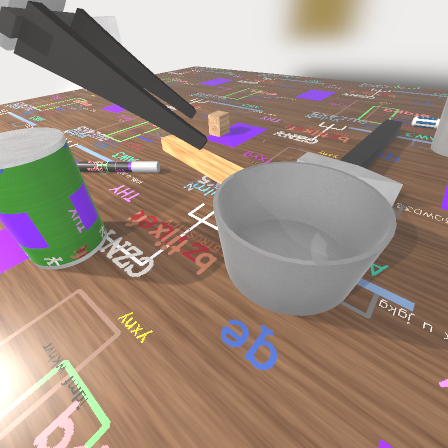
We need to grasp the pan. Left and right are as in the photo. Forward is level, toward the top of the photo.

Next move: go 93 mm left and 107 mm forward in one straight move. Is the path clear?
Yes
